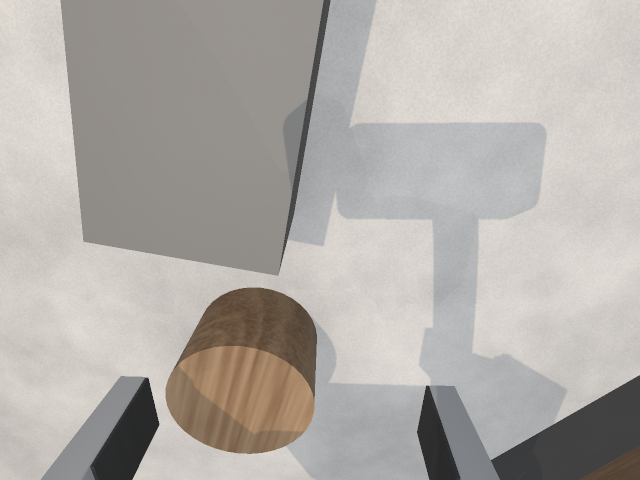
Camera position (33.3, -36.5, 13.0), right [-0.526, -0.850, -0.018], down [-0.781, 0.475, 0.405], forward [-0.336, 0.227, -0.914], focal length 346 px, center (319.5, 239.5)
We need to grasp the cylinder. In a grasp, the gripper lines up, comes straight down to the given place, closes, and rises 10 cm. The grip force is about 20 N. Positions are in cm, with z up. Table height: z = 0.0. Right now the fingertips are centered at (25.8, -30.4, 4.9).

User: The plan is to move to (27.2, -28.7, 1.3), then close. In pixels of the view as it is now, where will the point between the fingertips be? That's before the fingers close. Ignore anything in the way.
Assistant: (243, 326)

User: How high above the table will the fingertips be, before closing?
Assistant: 1.3 cm

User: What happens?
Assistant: It's held firmly, and lifts cleanly.
